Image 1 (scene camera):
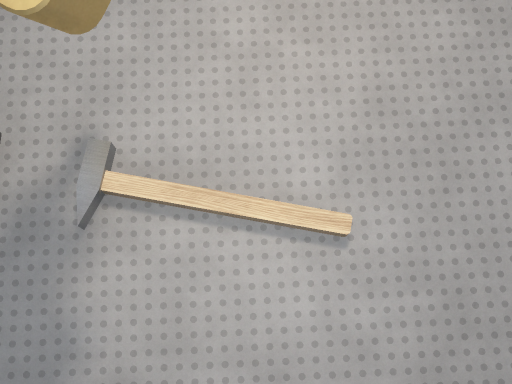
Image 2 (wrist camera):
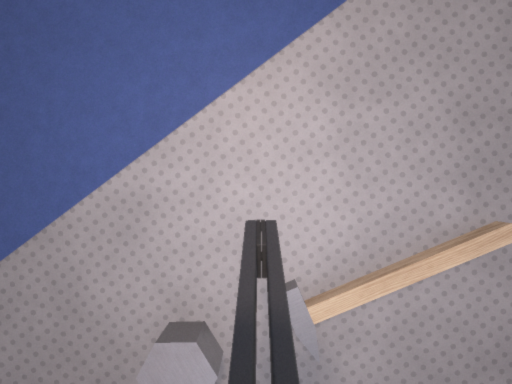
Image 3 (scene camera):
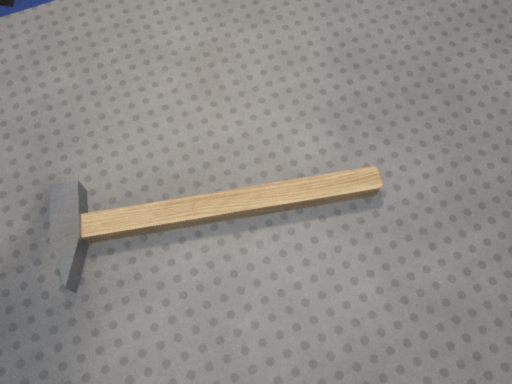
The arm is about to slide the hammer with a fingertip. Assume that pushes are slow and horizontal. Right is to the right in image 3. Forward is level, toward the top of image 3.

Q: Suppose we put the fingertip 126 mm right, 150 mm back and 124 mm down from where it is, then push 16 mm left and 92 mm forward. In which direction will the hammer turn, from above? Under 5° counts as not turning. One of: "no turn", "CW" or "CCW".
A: CCW
